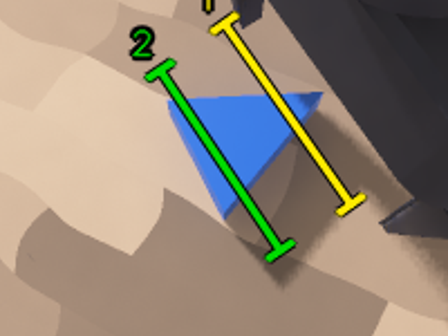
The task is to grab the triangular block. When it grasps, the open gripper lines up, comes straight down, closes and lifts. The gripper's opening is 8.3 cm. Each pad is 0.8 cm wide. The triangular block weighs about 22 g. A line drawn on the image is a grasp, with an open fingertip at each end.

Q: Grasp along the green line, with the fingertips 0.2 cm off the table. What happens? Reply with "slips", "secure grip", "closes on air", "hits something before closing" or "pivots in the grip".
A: secure grip
